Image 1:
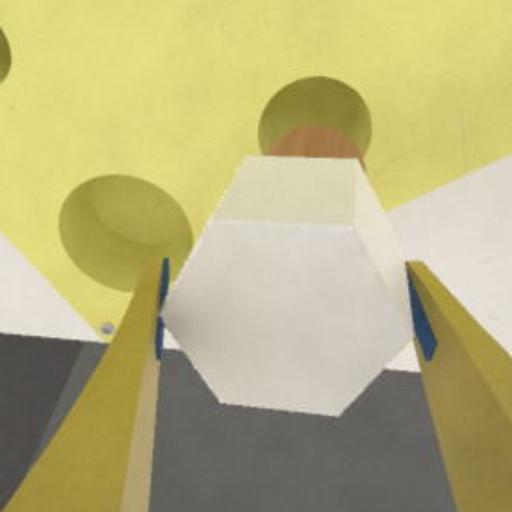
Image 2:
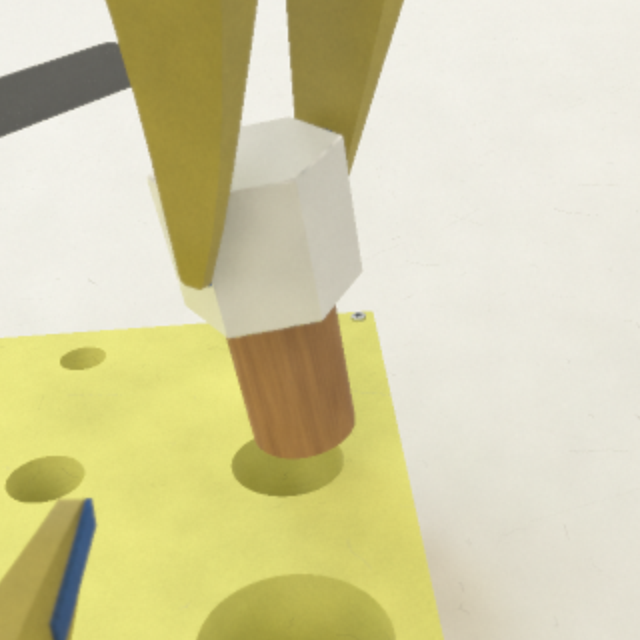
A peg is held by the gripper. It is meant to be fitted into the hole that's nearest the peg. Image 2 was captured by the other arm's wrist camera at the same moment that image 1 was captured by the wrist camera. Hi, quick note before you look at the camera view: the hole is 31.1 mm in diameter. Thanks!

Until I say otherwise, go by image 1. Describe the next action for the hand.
Swing the peg's rear end 5.5° right and 5.4° to the far side, pivoting on its tip. Shift the peg 6.2 mm to the near side. Then slide it straight in.
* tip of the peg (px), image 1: (312, 176)
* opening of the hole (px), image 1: (314, 134)
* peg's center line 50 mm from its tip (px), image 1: (292, 268)
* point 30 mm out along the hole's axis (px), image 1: (317, 181)
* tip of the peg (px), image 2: (304, 425)
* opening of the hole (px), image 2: (287, 461)
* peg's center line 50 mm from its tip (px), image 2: (263, 245)
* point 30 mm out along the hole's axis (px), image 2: (279, 364)
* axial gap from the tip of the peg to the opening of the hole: 13.6 mm
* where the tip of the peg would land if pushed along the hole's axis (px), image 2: (307, 467)
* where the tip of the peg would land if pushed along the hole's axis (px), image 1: (311, 155)
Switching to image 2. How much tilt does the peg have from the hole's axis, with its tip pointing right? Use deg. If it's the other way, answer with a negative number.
7.2
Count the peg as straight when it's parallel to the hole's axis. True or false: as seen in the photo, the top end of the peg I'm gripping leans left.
True
